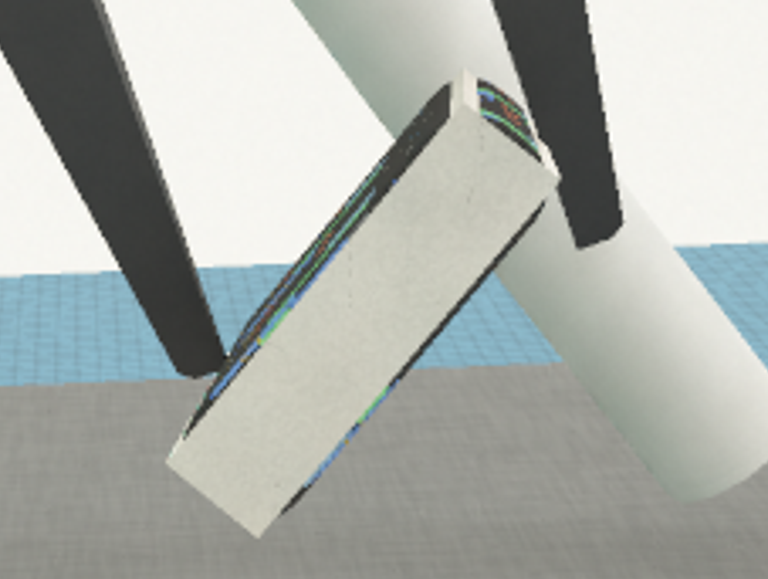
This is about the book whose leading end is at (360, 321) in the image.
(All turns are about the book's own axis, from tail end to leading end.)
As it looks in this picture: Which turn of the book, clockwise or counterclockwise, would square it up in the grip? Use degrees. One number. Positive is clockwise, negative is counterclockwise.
32
